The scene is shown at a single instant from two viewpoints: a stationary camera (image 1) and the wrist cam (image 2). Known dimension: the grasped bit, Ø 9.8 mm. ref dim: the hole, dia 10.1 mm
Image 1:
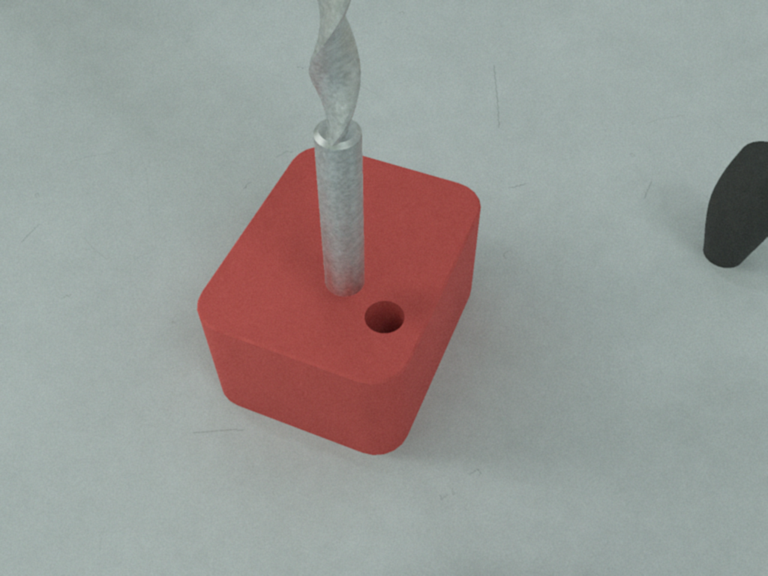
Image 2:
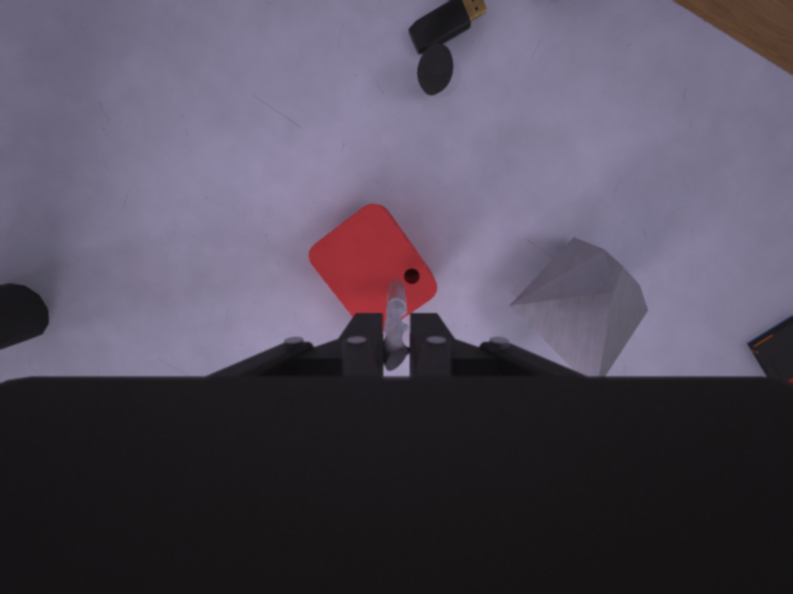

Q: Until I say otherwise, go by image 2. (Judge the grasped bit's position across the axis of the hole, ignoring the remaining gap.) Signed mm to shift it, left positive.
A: -9.5 mm
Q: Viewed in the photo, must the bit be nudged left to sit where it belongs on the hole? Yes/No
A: No
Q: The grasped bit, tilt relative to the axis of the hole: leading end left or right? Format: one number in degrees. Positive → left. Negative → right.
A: 1
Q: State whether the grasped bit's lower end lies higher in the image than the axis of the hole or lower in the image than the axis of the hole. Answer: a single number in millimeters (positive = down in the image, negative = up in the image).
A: 5.6
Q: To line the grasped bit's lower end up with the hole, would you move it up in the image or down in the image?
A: Up
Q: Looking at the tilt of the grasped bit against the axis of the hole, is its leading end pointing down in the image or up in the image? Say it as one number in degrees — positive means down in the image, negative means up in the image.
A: 1
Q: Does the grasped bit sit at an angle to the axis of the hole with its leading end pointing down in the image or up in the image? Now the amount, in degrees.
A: Down, 1 deg
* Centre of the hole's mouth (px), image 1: [384, 316]
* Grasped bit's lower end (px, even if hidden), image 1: [345, 283]
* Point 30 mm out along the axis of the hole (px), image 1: [383, 238]
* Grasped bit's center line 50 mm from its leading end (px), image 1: [337, 130]
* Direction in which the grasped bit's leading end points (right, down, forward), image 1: [-0.01, 0.60, 0.80]
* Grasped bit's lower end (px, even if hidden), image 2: [396, 287]
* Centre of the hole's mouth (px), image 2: [411, 276]
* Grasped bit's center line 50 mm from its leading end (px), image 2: [396, 308]
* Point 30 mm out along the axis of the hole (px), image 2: [413, 286]
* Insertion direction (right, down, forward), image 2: [0.02, -0.24, 0.97]
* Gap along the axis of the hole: 7.2 mm
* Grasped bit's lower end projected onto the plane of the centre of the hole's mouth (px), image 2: [396, 284]
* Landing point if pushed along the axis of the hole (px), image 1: [346, 300]
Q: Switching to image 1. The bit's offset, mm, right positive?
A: -9.4 mm
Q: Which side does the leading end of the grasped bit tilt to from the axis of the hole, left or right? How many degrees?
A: Left, 1 deg
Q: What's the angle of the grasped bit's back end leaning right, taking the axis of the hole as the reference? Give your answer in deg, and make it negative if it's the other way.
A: 1
